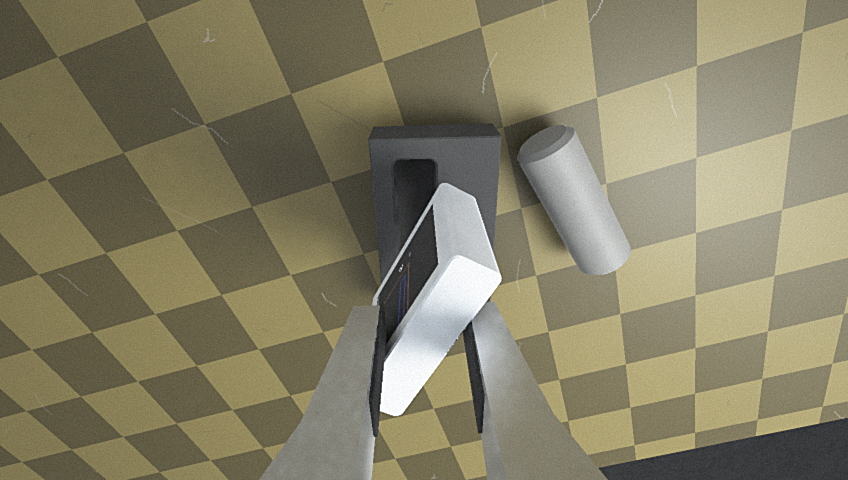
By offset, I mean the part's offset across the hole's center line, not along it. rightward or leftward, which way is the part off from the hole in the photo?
rightward

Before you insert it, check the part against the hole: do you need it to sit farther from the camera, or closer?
Closer

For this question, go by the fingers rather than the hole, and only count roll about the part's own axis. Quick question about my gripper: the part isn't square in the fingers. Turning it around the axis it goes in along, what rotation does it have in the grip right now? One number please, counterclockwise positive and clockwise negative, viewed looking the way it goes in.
-30°

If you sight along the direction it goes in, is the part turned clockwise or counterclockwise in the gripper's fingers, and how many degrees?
Clockwise, 30 degrees

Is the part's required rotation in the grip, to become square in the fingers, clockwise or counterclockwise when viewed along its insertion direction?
Counterclockwise

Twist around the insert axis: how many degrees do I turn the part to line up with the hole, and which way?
30°, counterclockwise

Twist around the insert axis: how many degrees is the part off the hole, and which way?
30°, clockwise
